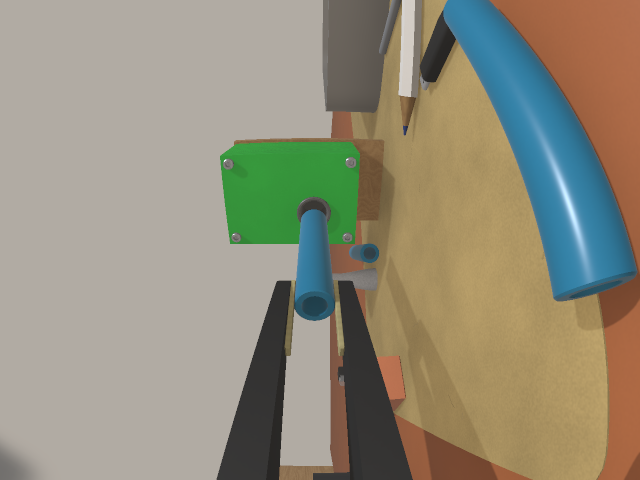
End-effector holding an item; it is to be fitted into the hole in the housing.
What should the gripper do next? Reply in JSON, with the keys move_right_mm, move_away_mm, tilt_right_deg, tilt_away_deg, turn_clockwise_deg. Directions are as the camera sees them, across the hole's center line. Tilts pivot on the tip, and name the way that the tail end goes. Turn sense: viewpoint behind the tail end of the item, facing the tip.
{"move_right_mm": 0.0, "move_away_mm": 0.1, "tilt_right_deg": 0, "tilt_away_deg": 0, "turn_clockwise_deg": 0}
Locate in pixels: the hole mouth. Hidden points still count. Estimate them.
[313, 213]
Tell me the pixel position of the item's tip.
[313, 221]
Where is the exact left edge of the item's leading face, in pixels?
[300, 221]
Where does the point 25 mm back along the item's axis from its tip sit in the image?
[314, 240]
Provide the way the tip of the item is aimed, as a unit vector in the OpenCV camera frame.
[-0.01, -0.46, 0.89]
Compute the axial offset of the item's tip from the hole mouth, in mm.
12.7
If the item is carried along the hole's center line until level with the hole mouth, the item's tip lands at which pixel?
[313, 213]
